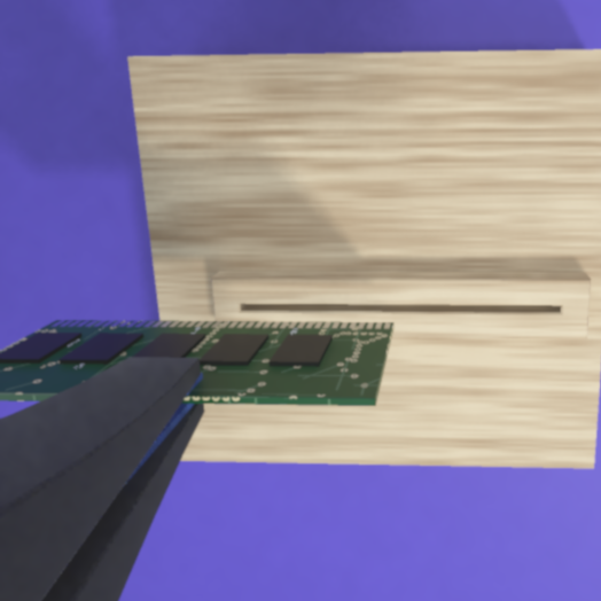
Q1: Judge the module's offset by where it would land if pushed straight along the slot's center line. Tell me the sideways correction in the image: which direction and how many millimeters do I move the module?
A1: Right, 40.8 mm
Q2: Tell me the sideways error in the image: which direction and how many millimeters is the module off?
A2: Left, 40.8 mm
